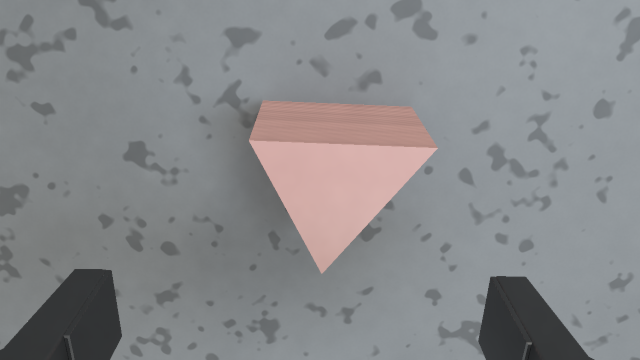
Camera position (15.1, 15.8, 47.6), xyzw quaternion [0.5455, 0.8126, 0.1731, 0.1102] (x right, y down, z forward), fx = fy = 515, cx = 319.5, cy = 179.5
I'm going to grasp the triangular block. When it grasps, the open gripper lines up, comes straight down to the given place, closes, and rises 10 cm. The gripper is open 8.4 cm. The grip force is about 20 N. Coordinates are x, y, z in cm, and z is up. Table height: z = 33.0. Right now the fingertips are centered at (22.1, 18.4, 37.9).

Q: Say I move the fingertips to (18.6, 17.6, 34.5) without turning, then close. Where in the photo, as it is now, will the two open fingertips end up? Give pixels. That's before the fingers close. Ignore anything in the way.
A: (166, 113) and (486, 120)

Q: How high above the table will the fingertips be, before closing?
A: 1.5 cm

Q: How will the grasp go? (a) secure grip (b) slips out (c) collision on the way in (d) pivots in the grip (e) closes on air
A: a
